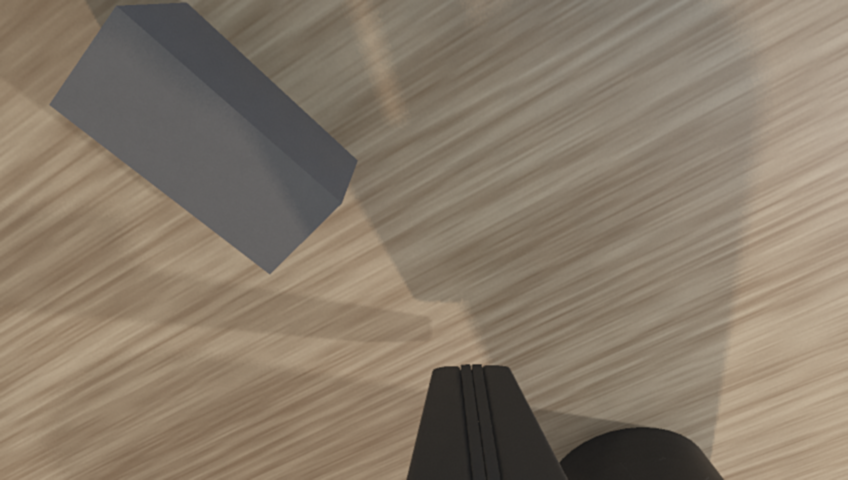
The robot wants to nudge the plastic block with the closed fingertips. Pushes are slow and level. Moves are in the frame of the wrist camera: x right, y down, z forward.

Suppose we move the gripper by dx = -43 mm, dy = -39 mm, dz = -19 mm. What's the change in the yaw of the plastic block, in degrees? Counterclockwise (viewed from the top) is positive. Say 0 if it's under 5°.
-18

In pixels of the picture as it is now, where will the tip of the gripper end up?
(267, 211)

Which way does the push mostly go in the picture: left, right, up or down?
left
